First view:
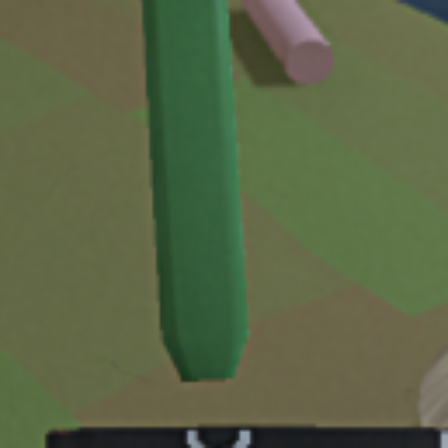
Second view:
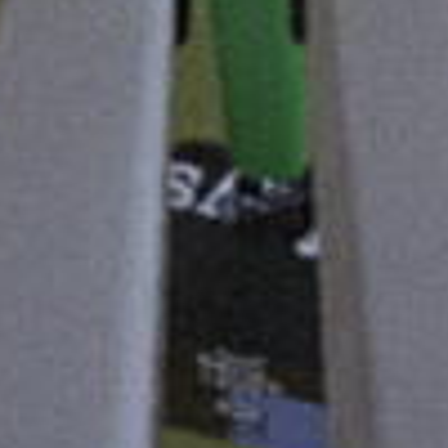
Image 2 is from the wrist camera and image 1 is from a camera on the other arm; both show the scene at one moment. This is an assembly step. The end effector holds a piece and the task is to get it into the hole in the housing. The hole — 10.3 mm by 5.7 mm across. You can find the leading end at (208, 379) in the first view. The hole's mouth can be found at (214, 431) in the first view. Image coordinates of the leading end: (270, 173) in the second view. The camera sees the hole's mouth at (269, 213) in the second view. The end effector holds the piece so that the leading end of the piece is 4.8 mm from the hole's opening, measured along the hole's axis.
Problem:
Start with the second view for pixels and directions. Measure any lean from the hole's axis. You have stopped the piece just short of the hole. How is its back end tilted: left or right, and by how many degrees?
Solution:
Left, 4°
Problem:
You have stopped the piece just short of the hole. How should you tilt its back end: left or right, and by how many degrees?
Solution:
Right, 4°
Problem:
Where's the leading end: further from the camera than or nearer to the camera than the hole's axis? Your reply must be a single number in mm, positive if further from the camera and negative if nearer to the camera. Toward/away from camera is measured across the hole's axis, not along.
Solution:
2.4
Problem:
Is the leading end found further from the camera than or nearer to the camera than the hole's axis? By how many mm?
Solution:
further, 2.4 mm
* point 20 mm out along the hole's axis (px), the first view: (214, 211)
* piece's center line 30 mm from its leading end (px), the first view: (188, 66)
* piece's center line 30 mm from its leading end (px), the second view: (257, 29)
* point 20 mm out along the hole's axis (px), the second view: (275, 131)
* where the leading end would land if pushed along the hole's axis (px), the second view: (268, 191)
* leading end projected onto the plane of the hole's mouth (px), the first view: (208, 432)
